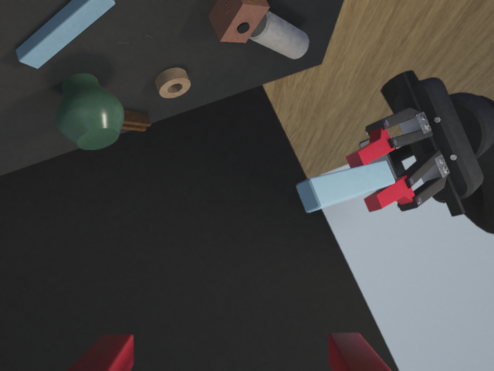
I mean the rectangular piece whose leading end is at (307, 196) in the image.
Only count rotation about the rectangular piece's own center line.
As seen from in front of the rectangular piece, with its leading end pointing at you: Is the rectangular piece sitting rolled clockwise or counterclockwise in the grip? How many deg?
4.6 degrees counterclockwise
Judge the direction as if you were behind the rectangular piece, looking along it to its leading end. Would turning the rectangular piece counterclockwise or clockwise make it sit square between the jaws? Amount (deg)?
4.6 degrees counterclockwise
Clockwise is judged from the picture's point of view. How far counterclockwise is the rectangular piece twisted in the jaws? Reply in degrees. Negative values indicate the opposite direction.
4.6
